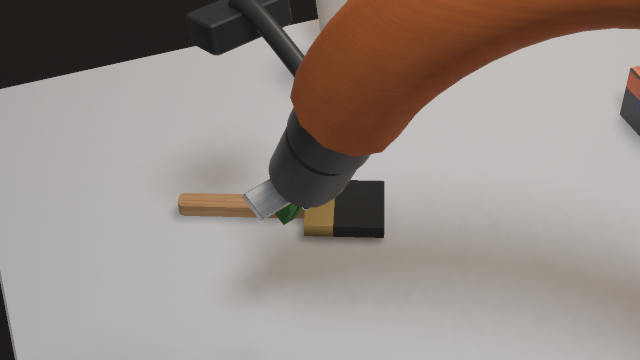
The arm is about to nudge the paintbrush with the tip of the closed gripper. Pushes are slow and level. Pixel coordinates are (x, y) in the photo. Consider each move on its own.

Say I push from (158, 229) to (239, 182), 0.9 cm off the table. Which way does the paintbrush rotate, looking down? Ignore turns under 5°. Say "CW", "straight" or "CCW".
CW

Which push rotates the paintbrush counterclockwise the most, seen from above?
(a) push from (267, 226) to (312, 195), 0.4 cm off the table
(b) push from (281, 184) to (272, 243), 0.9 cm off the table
(b)

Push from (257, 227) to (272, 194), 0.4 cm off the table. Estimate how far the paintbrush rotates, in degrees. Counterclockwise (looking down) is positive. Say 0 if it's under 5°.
-22

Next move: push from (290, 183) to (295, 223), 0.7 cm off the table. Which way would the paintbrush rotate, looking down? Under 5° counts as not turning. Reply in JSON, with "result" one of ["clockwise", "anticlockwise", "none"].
{"result": "anticlockwise"}

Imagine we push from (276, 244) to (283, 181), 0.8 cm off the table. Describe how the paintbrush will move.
It slides, and turns clockwise by about 30° (seen from above).

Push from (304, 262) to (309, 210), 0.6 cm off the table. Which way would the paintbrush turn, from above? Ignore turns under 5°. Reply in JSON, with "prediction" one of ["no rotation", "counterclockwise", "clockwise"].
{"prediction": "no rotation"}

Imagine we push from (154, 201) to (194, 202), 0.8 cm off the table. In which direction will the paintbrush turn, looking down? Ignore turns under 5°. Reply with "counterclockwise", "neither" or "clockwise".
neither

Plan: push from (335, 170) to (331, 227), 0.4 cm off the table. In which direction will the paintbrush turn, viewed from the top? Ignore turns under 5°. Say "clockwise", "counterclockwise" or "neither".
clockwise
